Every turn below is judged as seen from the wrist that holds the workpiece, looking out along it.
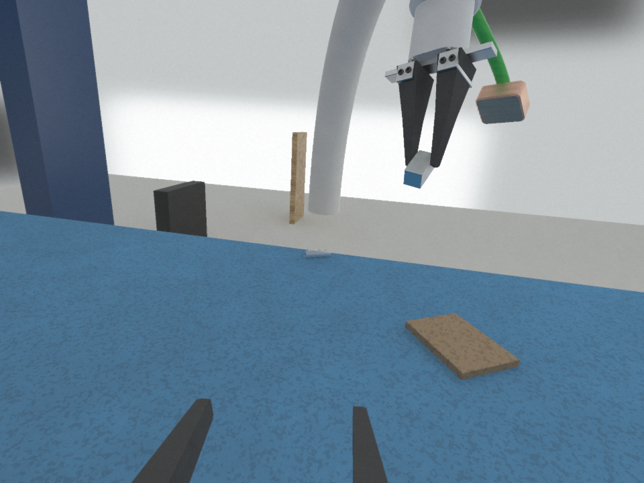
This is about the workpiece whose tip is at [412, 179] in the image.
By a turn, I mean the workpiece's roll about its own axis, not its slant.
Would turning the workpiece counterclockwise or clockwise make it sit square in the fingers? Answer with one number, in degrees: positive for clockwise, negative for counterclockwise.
+22
